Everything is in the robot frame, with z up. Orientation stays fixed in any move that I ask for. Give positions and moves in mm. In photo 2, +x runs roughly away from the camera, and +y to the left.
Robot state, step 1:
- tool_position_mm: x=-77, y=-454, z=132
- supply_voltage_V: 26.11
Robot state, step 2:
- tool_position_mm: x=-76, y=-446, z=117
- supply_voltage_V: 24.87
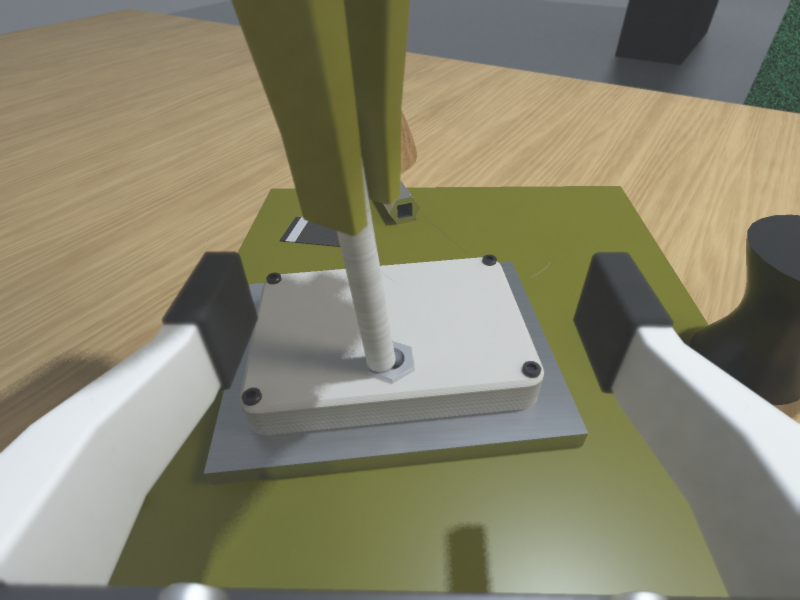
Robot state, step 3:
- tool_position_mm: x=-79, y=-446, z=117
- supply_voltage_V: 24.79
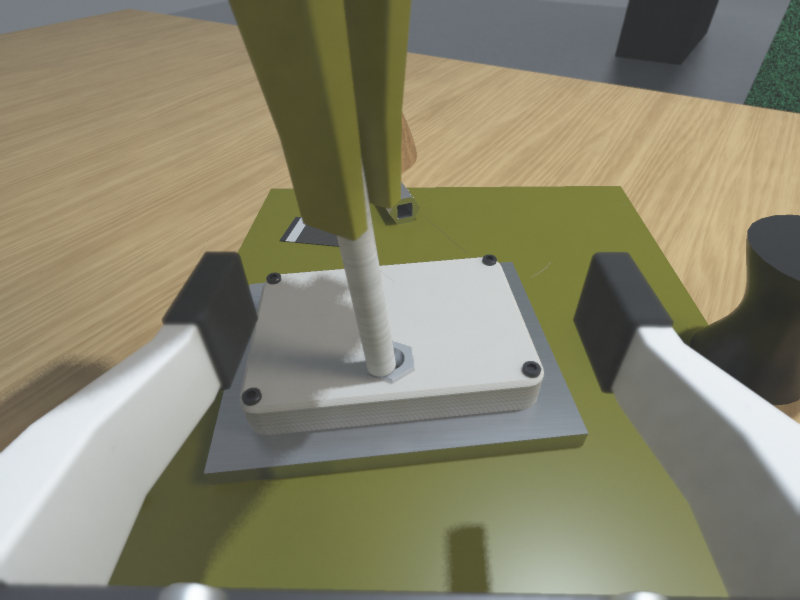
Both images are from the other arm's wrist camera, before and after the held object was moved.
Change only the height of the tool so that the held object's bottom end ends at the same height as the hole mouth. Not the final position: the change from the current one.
x=0, y=0, z=-1

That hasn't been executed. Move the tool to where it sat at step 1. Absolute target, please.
x=-77, y=-454, z=132
